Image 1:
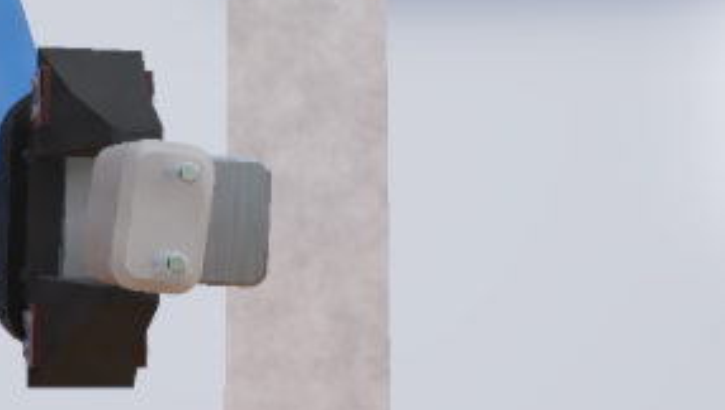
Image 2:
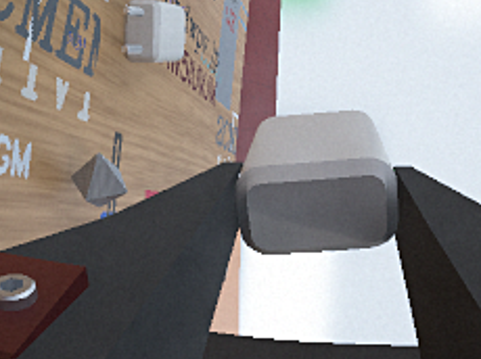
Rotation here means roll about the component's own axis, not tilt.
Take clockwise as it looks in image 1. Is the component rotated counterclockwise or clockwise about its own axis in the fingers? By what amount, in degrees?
Clockwise, 6°
